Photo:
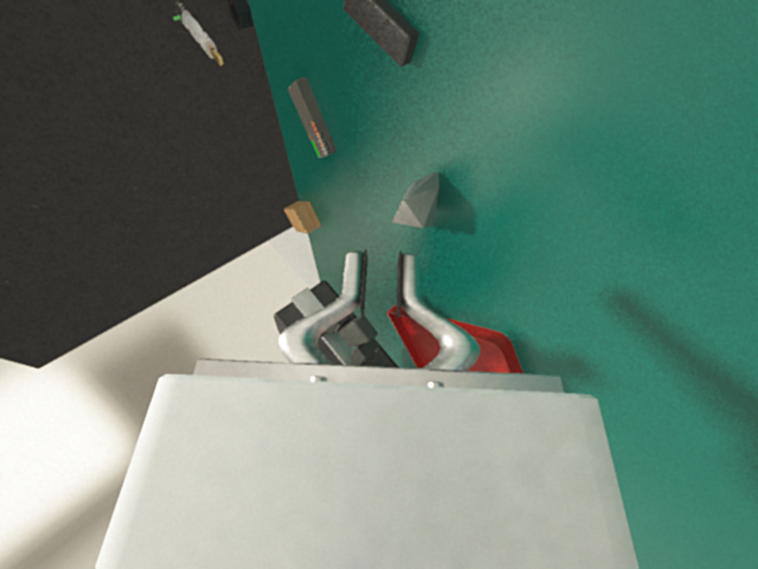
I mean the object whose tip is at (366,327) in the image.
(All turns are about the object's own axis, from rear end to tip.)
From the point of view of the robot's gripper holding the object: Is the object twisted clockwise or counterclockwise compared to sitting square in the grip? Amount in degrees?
0°
